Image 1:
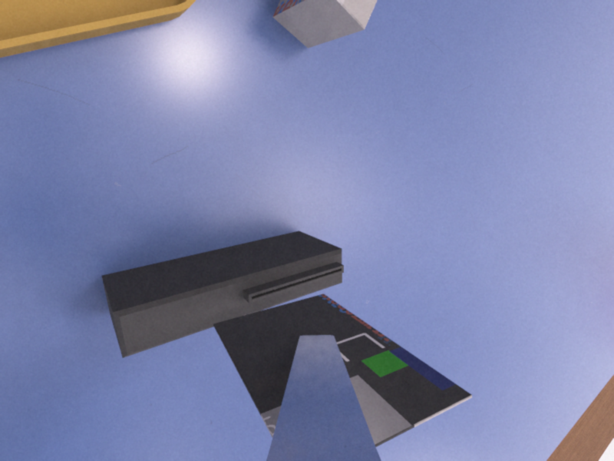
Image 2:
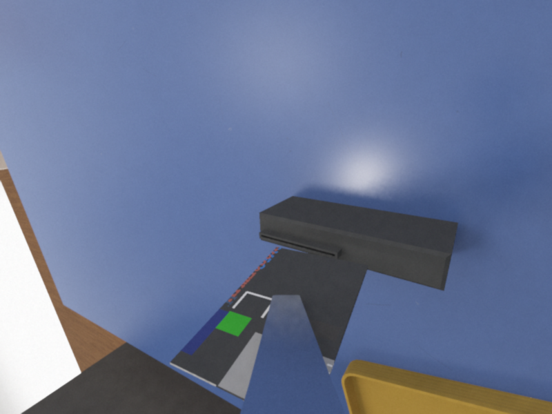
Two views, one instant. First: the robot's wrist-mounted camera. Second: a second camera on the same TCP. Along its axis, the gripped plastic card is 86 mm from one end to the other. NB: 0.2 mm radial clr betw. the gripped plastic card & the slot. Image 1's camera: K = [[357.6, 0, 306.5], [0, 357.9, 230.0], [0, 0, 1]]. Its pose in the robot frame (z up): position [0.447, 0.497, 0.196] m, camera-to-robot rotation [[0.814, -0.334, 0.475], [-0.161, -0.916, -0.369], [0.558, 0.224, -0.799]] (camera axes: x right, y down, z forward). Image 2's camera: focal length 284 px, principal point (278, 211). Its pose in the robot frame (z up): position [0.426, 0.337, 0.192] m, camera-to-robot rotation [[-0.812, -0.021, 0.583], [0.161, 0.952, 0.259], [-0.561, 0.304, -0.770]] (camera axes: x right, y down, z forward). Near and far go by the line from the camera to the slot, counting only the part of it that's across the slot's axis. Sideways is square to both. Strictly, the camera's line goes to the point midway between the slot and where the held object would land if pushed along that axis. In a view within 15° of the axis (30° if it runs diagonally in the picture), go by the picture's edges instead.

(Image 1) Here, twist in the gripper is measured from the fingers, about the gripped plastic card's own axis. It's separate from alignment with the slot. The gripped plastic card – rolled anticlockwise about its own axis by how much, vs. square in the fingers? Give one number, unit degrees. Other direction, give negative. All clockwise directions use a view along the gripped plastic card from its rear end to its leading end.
+1
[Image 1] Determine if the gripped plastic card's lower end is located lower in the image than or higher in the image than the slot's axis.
Lower
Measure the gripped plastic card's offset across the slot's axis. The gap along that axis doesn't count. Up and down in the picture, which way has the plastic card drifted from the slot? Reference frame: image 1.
Down
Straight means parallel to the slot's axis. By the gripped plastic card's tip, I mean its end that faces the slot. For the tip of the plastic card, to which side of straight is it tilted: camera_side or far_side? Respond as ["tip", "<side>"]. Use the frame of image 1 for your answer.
["tip", "far_side"]
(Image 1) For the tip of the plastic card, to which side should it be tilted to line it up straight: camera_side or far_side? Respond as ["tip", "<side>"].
["tip", "camera_side"]
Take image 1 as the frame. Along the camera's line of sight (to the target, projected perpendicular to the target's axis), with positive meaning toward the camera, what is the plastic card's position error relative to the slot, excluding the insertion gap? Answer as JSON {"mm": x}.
{"mm": 13.1}
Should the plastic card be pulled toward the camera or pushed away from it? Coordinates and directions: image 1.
pushed
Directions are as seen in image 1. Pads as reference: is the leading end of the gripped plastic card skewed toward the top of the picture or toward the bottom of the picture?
Down
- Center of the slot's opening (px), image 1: (300, 282)
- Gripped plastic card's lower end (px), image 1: (272, 308)
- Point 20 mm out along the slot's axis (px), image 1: (323, 297)
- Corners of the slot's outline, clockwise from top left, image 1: (253, 296), (340, 268), (340, 271), (253, 298)
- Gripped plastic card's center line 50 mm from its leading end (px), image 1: (325, 363)
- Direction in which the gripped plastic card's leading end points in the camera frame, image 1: [-0.45, -0.18, 0.88]
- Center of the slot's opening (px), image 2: (294, 244)
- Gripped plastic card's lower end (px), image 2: (319, 255)
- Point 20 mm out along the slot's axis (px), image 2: (277, 258)
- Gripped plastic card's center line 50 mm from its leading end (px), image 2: (280, 316)
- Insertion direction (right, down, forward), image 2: [0.56, -0.30, 0.77]
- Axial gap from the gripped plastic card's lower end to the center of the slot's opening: 9.7 mm
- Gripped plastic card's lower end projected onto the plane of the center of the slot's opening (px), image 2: (326, 249)
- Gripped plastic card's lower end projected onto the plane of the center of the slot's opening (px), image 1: (262, 300)
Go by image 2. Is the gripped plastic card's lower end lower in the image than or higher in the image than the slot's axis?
Lower
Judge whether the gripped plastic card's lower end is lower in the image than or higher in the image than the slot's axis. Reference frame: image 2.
Lower
